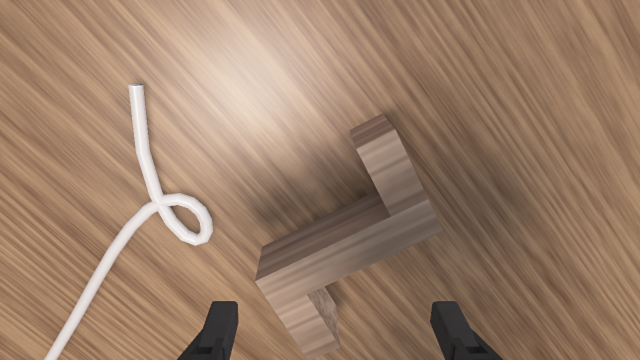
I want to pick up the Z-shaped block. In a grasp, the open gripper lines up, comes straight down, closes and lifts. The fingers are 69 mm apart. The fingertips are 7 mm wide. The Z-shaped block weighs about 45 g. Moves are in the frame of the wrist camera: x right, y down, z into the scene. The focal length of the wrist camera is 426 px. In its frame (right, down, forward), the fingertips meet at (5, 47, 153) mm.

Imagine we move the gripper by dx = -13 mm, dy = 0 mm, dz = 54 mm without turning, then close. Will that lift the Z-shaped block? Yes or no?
Yes

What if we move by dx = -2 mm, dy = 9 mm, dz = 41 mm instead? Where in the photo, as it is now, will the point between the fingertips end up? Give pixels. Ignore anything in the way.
(327, 303)

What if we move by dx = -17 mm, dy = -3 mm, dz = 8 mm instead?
(290, 298)

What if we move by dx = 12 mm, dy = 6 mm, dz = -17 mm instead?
(375, 349)

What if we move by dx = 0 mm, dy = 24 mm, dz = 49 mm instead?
(331, 330)

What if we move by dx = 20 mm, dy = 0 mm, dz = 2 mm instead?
(390, 310)

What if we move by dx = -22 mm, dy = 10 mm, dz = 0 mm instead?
(272, 340)

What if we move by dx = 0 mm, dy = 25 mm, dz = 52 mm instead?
(331, 331)
